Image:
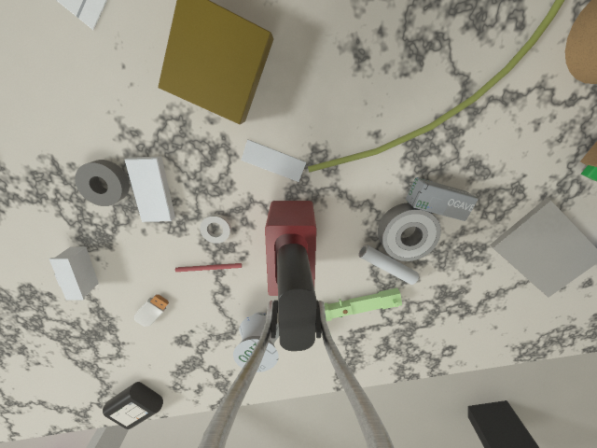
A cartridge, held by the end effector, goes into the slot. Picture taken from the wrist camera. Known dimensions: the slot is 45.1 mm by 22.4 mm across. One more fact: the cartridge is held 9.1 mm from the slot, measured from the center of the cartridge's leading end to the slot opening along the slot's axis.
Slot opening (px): [291, 263]
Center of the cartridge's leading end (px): [292, 271]
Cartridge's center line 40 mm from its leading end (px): [296, 312]
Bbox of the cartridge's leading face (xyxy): [277, 243, 307, 296]
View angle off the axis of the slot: 31°
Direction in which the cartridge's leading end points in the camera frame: [-0.07, -0.43, 0.90]
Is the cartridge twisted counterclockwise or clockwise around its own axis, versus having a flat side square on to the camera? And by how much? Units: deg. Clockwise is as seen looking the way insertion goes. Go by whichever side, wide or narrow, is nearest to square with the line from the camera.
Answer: Clockwise, 5°
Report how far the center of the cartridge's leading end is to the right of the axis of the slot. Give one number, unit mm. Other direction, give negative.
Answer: 1
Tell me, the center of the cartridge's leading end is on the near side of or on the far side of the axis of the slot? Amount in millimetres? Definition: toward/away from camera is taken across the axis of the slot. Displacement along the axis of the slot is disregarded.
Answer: Far side, 1 mm
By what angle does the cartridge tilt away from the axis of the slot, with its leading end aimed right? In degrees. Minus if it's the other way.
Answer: -4
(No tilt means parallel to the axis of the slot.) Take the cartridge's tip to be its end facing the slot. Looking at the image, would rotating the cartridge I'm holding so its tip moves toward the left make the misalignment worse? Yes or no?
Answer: Yes
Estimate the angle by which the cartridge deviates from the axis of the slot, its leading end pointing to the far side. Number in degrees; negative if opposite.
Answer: -1
